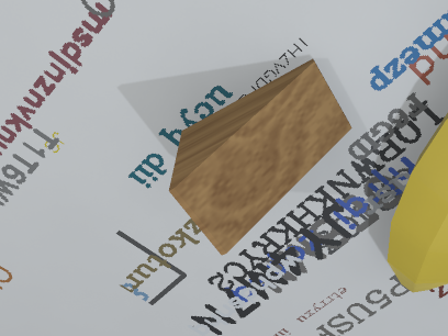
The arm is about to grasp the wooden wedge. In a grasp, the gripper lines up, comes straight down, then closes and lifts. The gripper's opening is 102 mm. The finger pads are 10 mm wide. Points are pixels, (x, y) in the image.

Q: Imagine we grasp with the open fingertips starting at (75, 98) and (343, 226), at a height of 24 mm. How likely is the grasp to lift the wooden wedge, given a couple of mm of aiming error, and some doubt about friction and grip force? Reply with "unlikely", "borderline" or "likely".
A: borderline
